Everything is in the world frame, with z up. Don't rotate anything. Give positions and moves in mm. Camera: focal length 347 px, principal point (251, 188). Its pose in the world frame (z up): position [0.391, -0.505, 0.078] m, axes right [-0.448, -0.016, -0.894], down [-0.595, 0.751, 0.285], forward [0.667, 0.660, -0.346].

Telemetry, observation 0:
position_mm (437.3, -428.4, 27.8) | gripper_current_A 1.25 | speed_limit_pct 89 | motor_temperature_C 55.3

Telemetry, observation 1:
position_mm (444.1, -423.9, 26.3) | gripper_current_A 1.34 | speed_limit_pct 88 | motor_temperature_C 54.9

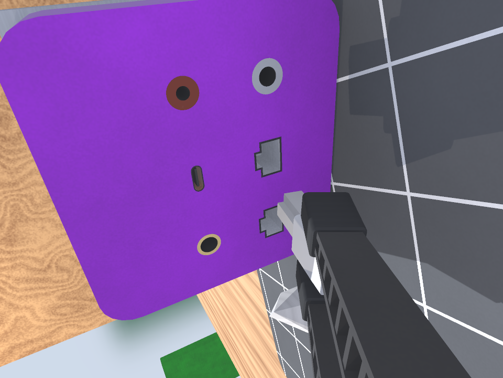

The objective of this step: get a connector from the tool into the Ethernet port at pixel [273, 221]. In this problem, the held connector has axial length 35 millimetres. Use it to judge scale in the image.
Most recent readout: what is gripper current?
1.34 A

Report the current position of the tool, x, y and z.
(444.1, -423.9, 26.3)

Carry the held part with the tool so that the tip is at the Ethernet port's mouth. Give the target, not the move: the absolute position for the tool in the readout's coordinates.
(451.2, -410.4, 28.6)

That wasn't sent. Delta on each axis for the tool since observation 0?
(6.8, 4.5, -1.5)
